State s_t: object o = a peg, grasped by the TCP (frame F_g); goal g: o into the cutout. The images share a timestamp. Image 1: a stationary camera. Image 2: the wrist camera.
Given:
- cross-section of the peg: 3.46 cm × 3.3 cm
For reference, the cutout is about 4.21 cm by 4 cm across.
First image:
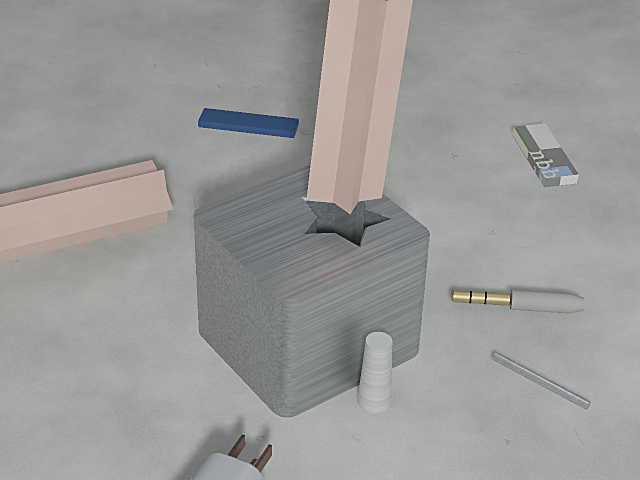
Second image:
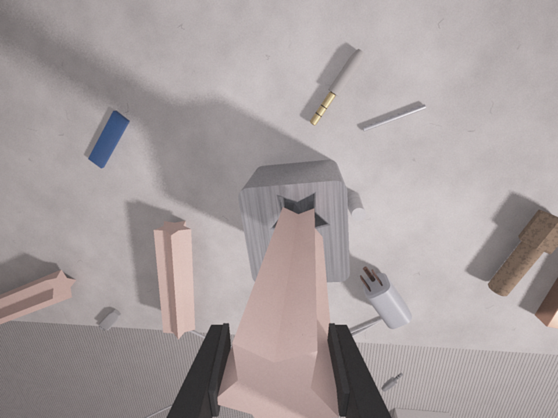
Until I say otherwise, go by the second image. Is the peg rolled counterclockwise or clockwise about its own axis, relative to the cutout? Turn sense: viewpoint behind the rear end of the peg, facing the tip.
clockwise
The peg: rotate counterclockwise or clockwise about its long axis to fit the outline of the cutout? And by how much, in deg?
counterclockwise, 7 degrees
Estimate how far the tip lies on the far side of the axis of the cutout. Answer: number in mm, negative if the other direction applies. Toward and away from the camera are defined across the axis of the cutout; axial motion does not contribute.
1.5
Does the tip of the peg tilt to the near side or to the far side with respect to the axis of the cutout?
far side
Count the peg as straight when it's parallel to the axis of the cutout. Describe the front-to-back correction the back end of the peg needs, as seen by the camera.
Leaning away from the camera
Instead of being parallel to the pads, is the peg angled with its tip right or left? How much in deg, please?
right, 6 degrees
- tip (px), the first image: [341, 191]
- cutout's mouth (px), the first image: [343, 216]
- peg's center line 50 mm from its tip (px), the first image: [355, 93]
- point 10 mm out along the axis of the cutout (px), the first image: [344, 198]
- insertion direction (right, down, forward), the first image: [-0.02, 0.79, 0.61]
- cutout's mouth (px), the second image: [298, 217]
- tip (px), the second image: [297, 228]
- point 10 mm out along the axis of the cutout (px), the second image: [297, 223]
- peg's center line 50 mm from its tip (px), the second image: [293, 259]
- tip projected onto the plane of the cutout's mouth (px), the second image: [298, 219]
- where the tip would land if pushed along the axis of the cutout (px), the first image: [340, 217]
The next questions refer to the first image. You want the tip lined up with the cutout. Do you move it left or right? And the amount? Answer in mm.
right, 1.2 mm
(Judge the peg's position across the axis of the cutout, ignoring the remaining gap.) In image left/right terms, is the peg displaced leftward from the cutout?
Yes
